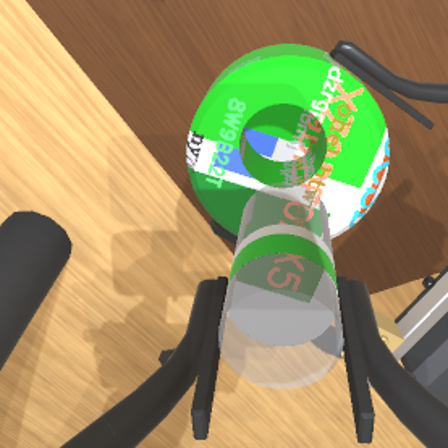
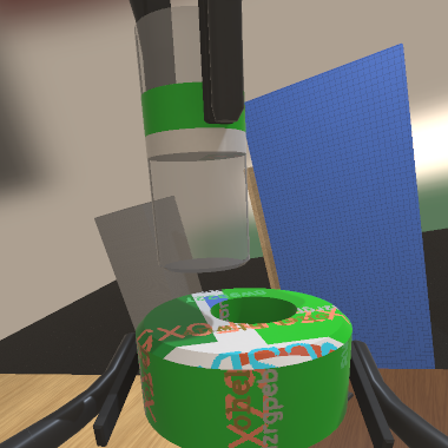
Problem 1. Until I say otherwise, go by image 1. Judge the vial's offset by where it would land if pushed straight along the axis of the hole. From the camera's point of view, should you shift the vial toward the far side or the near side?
The near side

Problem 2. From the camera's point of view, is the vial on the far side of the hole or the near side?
The far side

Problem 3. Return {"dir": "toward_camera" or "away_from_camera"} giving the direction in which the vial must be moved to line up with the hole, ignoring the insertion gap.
{"dir": "toward_camera"}
